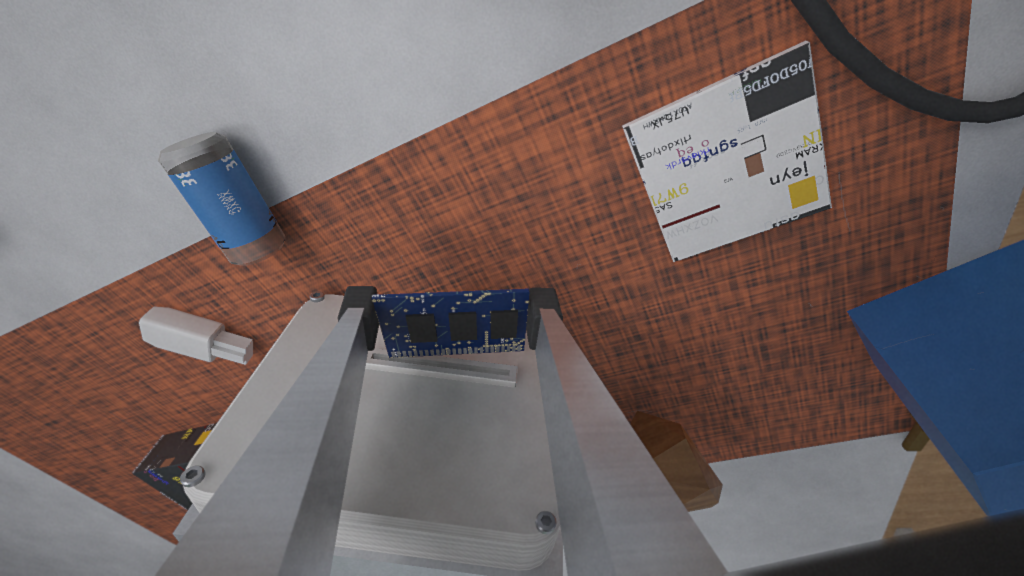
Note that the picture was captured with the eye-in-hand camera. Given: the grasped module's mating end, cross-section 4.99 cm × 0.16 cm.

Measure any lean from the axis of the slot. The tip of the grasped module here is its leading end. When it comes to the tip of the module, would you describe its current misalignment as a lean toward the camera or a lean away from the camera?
Away

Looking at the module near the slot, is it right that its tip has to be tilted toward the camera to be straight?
Yes

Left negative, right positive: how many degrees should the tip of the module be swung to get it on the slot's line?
-4°

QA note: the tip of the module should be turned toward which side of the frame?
Left

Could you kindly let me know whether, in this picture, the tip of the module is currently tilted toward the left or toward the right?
The tip is tilted toward the right.

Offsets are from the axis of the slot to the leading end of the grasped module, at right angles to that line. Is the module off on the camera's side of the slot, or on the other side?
the other side

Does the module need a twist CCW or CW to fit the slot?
It needs a 10° twist CW.

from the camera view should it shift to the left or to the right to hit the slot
to the left

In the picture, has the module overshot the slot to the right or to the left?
It has overshot to the right.

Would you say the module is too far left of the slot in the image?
No
